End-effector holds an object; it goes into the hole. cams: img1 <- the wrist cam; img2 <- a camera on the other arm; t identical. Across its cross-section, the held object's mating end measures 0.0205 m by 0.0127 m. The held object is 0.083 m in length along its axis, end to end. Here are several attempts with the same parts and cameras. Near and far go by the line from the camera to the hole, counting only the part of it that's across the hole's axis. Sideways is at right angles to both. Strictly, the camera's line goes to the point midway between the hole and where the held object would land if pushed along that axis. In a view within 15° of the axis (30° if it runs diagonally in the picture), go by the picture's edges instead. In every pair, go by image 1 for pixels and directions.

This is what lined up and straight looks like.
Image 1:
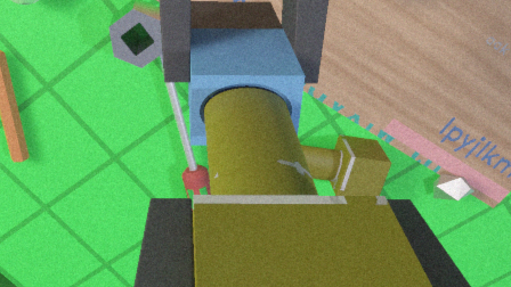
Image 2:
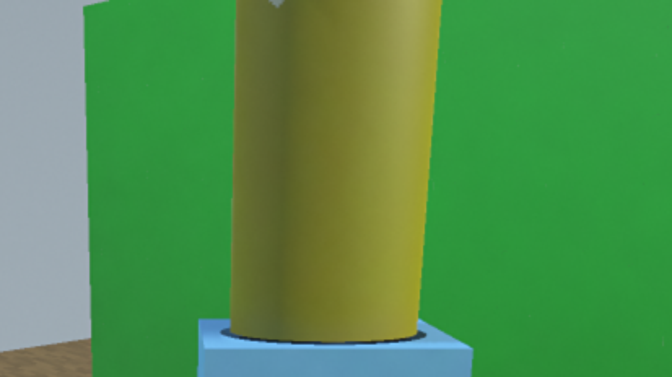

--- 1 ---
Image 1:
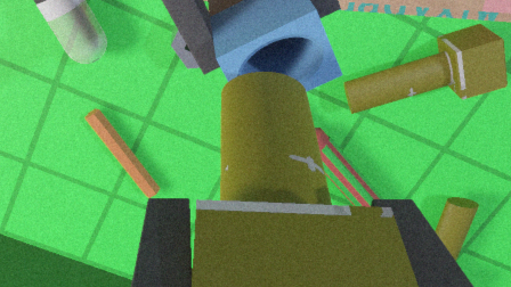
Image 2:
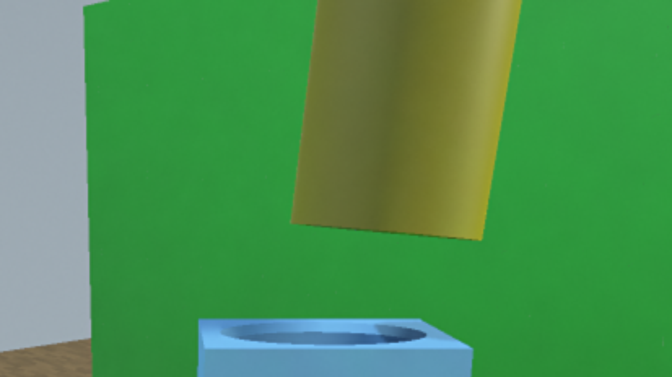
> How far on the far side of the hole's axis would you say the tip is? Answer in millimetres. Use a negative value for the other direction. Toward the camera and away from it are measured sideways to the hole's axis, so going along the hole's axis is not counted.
1

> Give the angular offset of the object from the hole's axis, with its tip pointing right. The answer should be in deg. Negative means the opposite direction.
5

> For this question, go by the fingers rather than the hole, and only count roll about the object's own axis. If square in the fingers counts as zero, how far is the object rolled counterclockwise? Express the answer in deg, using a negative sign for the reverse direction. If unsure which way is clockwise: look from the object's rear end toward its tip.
0

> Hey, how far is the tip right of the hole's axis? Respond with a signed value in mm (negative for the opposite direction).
-6
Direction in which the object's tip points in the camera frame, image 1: [0.05, -0.59, 0.80]
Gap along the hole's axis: 11 mm

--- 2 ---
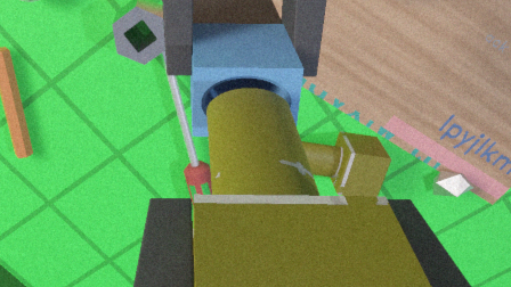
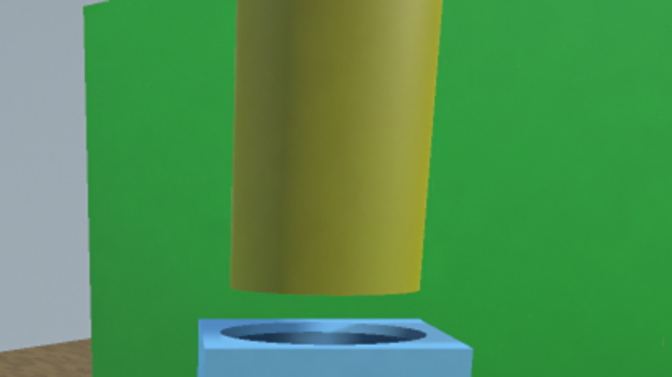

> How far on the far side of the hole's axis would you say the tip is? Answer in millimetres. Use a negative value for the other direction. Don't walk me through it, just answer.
0

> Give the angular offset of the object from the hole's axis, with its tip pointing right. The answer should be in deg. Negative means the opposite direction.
0

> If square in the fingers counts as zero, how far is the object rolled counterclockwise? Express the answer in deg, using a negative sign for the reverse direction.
0

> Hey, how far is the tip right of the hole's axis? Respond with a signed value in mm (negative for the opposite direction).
0
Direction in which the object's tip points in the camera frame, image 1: [0.00, -0.52, 0.85]
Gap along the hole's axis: 5 mm
